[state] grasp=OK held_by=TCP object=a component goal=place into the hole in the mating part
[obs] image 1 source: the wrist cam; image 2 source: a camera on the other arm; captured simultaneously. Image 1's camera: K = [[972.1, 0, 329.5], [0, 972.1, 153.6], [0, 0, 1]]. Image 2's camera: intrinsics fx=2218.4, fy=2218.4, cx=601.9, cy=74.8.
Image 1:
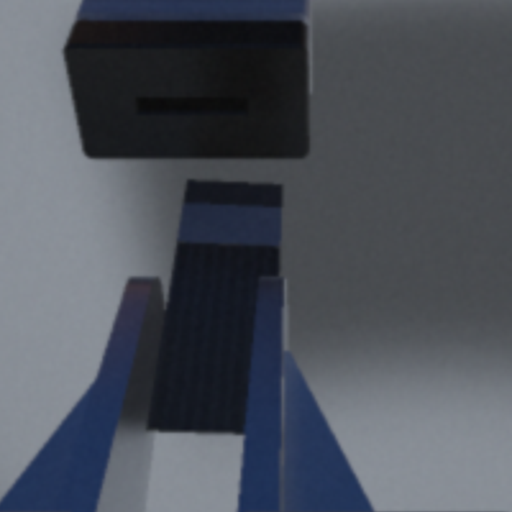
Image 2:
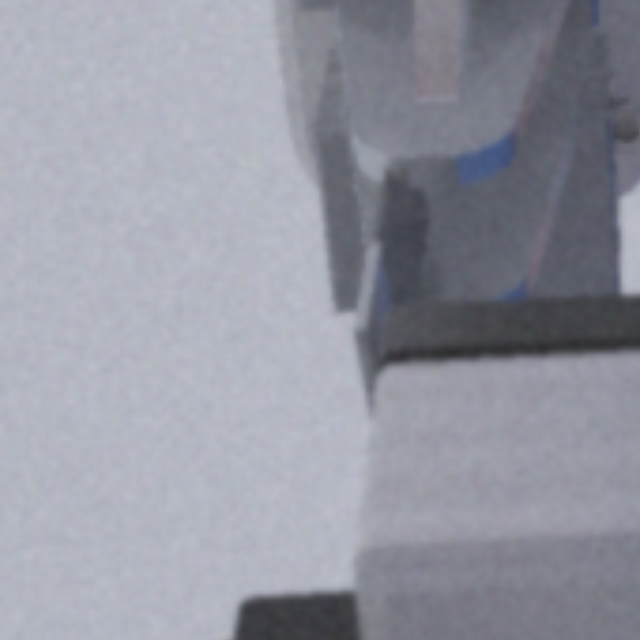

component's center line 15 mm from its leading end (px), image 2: (394, 276)
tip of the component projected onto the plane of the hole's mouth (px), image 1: (236, 171)
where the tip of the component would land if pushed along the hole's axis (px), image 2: (371, 428)
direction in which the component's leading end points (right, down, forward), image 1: [-0.01, -0.61, 0.79]
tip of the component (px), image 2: (374, 406)
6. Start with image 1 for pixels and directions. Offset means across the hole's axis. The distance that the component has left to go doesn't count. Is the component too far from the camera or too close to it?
Too far from the camera, by 8.2 mm.
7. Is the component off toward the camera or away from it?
away
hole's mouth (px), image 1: (190, 106)
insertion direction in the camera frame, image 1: [0.00, -0.63, 0.78]
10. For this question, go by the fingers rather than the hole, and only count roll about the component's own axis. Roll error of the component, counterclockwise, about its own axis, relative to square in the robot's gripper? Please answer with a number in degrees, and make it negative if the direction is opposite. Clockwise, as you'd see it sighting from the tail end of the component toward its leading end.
-4
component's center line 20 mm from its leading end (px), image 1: (221, 317)
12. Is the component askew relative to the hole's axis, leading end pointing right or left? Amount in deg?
0°
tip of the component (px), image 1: (235, 184)
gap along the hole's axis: 2.2 mm
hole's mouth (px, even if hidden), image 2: (534, 482)
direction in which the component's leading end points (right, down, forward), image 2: [0.00, 0.43, -0.90]
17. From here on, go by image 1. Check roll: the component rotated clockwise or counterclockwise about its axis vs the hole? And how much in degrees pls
4° clockwise
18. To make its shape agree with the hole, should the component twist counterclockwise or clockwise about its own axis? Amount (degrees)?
4° counterclockwise
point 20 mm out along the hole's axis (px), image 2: (536, 307)
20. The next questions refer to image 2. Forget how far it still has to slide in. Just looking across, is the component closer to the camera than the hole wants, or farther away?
closer
